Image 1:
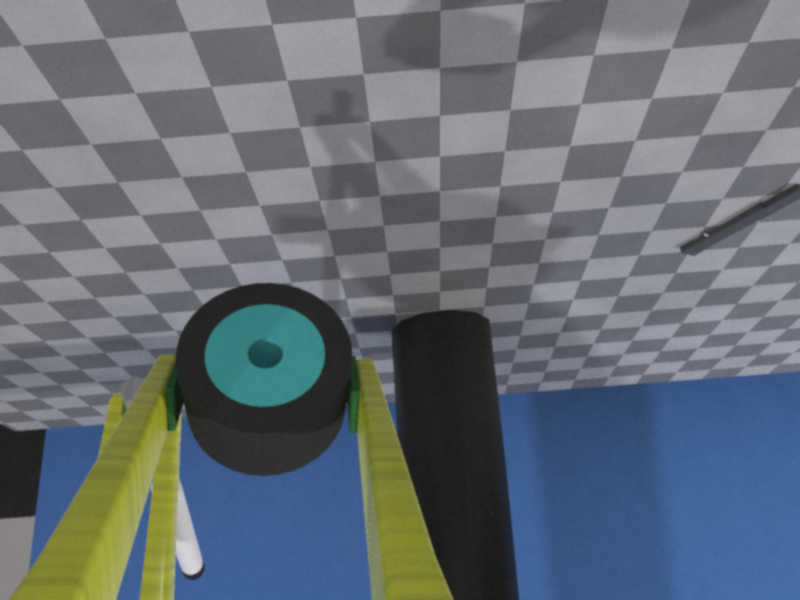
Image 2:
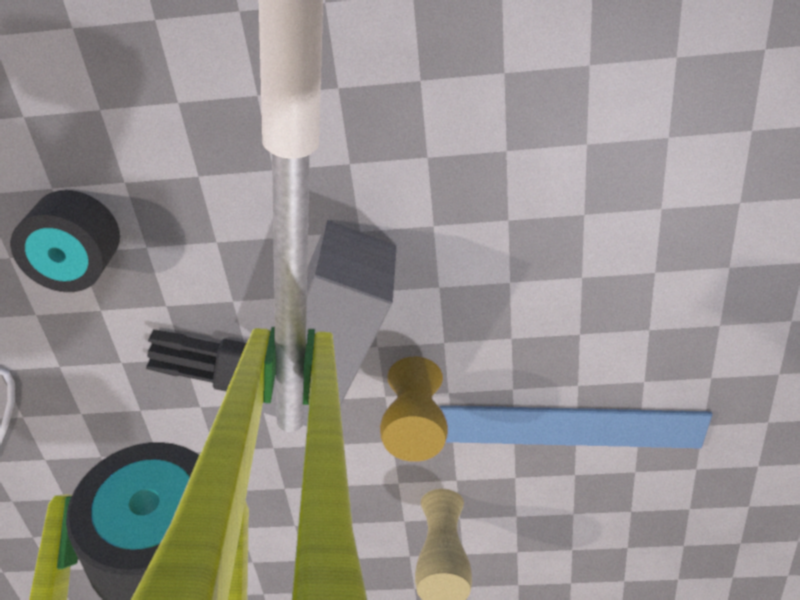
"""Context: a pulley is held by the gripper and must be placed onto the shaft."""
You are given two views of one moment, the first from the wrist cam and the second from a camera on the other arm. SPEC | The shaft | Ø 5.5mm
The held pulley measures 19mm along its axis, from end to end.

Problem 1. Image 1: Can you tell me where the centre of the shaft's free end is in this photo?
[133, 388]
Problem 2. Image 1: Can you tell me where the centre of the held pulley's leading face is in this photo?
[267, 403]
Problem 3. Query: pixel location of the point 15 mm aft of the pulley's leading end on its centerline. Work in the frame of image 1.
[266, 364]
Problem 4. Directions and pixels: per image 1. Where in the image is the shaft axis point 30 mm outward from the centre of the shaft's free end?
[110, 318]
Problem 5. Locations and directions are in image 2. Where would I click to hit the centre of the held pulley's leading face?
[144, 502]
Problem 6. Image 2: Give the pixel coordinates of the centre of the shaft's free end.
[290, 420]
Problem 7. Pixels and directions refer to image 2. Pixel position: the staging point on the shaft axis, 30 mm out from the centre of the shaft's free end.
[290, 504]
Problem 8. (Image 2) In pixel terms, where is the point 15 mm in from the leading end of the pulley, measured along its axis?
[155, 537]
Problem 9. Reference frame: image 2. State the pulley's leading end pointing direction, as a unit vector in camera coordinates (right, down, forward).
[0.07, -0.70, -0.71]
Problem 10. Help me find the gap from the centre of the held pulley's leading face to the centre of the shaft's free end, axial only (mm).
16.5 mm
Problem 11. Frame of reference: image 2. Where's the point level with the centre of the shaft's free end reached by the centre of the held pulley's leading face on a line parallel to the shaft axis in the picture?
[133, 453]
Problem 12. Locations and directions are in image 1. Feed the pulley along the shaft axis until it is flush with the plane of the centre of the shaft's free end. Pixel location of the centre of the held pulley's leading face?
[267, 435]
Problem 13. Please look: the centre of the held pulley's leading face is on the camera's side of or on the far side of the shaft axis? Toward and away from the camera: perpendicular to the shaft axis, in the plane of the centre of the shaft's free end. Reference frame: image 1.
Camera's side
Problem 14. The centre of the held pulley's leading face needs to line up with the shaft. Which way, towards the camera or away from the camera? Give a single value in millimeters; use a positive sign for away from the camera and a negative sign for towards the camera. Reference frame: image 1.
16.6
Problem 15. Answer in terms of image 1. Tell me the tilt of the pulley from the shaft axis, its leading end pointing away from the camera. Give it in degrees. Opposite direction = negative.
-3
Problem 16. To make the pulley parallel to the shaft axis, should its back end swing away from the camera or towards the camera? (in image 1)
Towards
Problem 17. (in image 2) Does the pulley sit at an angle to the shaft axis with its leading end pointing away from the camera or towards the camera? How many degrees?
Towards, 2°
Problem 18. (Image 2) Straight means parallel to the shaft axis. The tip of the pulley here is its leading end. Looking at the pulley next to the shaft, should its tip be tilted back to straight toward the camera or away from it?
Its tip should be tilted back away from the camera.
